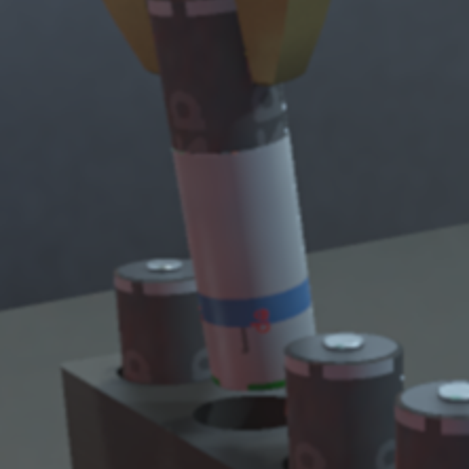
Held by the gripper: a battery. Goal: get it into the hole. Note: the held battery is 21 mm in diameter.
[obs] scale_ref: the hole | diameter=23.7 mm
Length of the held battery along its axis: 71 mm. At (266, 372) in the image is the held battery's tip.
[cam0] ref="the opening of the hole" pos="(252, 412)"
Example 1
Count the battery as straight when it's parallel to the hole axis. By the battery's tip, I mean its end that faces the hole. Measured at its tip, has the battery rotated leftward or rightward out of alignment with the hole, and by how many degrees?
Rightward, 5°
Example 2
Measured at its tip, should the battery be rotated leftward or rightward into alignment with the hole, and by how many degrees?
Leftward, 5°
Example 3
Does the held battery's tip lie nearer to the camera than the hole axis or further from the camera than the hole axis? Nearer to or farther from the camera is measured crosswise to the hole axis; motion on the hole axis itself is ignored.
nearer
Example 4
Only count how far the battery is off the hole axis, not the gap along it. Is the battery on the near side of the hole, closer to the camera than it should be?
Yes
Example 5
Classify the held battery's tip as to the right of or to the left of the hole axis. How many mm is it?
3.0 mm right
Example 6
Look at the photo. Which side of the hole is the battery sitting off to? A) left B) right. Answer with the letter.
B
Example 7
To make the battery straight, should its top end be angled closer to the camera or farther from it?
It should be angled farther from the camera.
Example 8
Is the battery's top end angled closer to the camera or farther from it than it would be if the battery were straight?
It's angled closer to the camera.
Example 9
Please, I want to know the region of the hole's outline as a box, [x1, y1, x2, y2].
[192, 394, 312, 430]
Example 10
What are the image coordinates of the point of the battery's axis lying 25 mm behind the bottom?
(246, 245)
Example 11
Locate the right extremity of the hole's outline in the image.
(312, 410)
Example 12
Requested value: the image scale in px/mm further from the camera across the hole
1.5
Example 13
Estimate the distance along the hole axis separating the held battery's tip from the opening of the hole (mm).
8.7
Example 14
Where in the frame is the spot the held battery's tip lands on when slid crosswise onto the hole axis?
(250, 369)
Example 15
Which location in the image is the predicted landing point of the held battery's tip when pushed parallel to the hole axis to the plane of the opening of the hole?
(268, 416)
